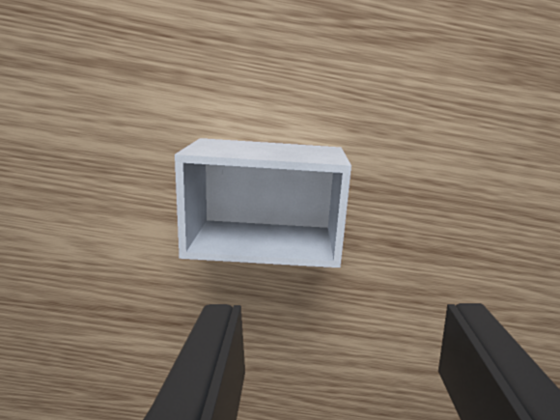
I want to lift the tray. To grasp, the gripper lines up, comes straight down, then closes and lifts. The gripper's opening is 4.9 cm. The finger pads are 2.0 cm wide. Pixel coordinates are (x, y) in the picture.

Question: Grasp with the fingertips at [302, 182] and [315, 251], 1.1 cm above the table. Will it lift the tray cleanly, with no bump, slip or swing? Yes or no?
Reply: Yes
